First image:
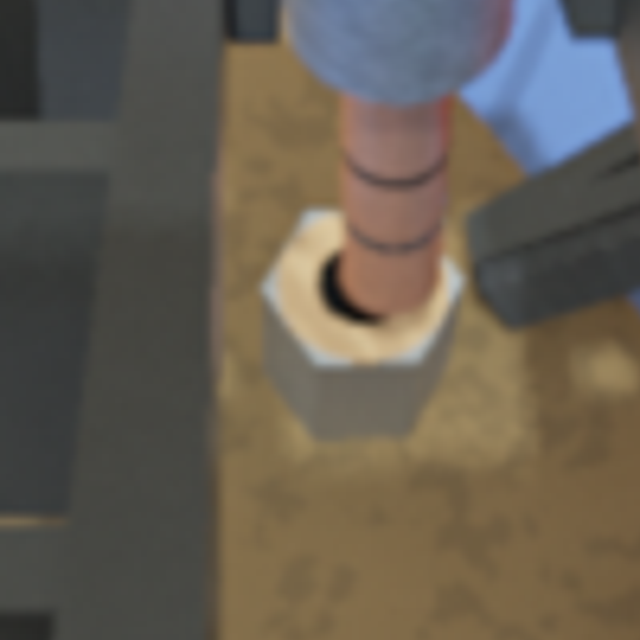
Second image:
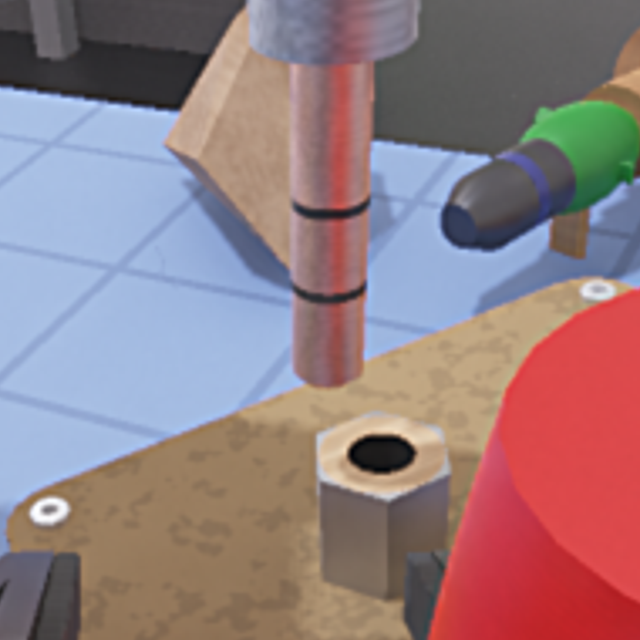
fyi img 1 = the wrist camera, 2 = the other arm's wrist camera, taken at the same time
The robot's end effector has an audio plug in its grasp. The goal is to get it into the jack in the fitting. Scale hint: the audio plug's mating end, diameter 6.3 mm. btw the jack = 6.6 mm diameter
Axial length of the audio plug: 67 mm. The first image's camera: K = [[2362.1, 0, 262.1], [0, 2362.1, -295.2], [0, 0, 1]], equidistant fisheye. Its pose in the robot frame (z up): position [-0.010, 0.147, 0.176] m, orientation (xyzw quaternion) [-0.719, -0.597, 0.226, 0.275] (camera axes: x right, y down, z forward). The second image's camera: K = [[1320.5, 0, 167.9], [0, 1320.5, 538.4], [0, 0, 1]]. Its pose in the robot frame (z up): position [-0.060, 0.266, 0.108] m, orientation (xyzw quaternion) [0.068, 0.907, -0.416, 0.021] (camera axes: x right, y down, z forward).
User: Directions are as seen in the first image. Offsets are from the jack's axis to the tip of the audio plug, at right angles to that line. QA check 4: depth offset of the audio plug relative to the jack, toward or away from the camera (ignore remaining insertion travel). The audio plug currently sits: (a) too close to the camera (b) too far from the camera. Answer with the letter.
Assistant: a
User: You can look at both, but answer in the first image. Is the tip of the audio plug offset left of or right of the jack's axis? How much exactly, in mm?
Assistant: right, 2 mm
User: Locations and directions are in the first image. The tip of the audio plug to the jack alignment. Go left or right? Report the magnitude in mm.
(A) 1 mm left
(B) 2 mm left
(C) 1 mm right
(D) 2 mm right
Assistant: B
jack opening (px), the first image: (362, 284)
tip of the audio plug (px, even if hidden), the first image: (391, 280)
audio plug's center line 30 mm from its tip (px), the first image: (399, 8)
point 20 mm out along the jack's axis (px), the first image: (375, 134)
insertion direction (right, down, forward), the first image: [0.00, 0.67, 0.75]
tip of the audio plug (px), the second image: (327, 376)
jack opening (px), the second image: (381, 453)
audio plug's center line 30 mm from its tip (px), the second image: (332, 35)
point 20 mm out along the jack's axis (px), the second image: (384, 265)
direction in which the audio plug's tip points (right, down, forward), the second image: [0.06, 0.77, 0.63]
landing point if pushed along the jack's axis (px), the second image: (329, 463)
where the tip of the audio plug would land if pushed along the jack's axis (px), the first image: (384, 347)
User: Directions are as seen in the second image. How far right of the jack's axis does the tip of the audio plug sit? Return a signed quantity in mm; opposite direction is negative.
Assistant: -5
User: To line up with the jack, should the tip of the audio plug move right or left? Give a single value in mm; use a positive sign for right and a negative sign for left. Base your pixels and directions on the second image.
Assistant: 5
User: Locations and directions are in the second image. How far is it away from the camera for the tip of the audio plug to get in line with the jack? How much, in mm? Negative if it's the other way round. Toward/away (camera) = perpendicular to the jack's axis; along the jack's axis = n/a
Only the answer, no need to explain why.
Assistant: 2
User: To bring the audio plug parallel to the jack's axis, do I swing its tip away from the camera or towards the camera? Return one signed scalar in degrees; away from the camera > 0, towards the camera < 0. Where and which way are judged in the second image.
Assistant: 2
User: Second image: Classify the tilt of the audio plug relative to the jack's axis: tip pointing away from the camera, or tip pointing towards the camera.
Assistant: towards
